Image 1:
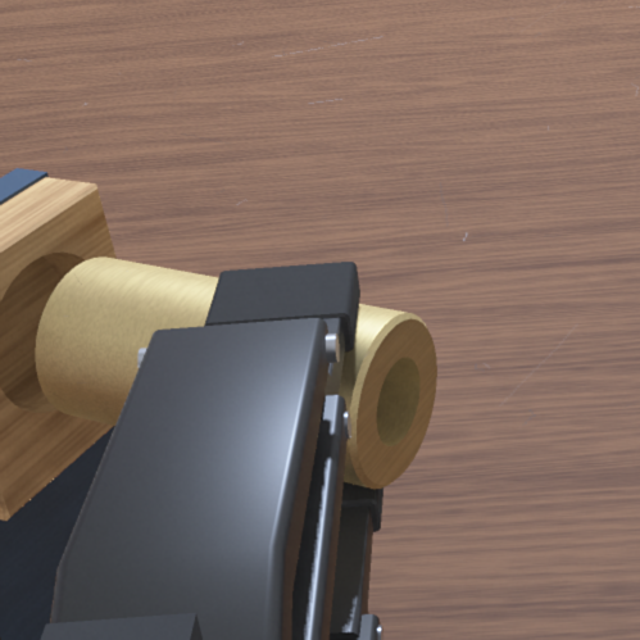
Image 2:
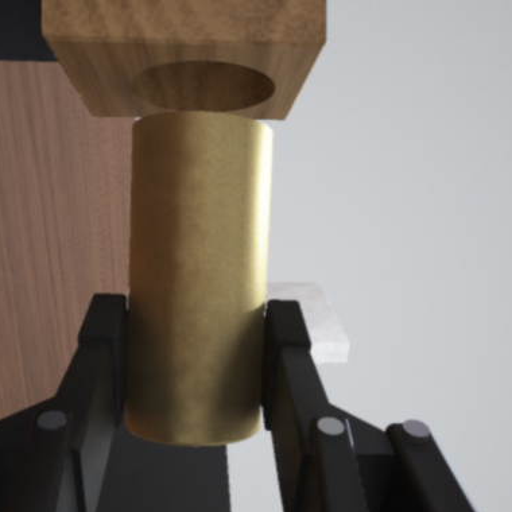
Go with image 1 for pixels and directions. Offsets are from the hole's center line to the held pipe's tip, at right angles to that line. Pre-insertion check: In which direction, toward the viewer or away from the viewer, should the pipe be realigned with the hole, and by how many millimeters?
Toward the viewer, 1.2 mm

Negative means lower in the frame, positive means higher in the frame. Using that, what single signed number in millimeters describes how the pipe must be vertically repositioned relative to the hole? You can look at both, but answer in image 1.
-0.8 mm

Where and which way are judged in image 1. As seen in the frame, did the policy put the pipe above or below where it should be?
Above

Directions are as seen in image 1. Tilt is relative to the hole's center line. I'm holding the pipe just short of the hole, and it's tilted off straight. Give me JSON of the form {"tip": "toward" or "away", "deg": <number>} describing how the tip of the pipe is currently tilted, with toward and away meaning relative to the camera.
{"tip": "toward", "deg": 1.8}
